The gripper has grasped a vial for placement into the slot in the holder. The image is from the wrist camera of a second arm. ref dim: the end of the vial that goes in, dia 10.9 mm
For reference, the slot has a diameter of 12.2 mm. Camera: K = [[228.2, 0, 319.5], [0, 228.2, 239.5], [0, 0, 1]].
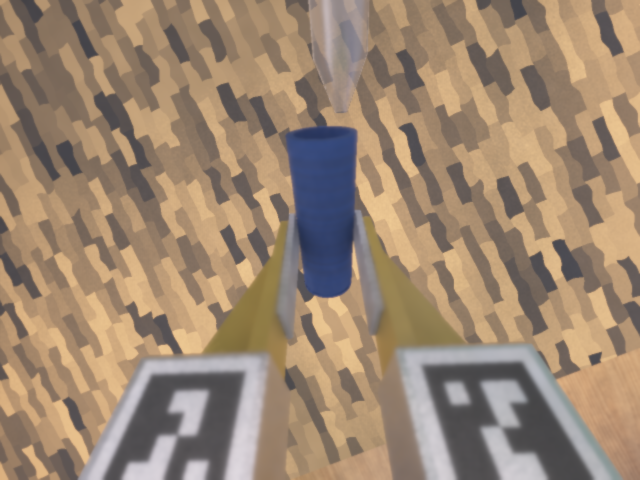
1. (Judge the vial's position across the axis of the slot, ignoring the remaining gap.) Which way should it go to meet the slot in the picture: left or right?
Left

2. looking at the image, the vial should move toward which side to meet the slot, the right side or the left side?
the left side

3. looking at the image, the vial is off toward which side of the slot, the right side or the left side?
the right side

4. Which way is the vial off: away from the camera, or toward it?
away

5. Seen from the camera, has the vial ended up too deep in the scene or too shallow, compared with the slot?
Too deep

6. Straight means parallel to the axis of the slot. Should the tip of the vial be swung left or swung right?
It should be swung left.
